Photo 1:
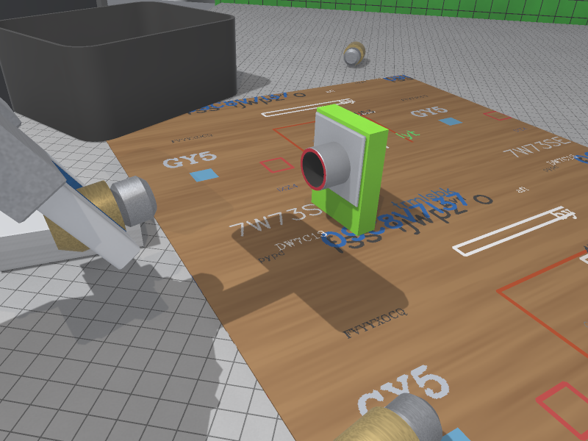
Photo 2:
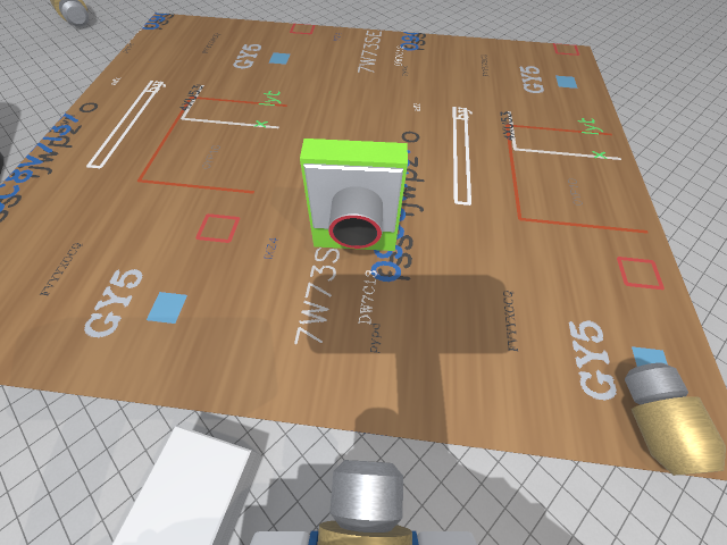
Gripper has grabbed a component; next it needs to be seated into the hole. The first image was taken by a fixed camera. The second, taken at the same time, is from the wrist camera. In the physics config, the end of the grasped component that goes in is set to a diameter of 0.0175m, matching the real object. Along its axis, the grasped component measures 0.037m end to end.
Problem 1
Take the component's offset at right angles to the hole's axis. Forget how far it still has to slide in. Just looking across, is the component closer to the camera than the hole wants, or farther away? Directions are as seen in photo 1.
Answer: closer
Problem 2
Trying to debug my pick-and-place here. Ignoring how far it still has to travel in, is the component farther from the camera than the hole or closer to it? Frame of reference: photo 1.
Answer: Closer
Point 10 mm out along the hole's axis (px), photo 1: [296, 174]
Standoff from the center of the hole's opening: 84.8 mm
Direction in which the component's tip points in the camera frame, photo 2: [0.06, -0.90, 0.44]
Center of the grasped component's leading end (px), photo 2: [368, 461]
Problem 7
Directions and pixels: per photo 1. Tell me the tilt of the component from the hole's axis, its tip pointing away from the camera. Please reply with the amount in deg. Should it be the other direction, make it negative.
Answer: -3.6
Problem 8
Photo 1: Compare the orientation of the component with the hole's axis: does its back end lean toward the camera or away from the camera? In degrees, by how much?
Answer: 3.6° away
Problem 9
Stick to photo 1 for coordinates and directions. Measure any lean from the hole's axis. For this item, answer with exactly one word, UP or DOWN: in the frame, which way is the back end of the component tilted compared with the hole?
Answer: DOWN
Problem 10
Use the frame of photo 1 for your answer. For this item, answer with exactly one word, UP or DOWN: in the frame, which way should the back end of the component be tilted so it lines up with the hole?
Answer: UP
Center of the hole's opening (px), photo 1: [312, 169]
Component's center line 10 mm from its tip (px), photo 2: [366, 507]
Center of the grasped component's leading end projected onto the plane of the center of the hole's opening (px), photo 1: [325, 149]
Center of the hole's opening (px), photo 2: [355, 232]
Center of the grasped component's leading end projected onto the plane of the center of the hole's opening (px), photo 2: [378, 209]
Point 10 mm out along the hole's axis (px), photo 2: [353, 252]
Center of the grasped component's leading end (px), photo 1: [150, 195]
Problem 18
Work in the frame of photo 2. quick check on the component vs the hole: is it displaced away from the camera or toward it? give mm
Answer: toward the camera, 14.5 mm
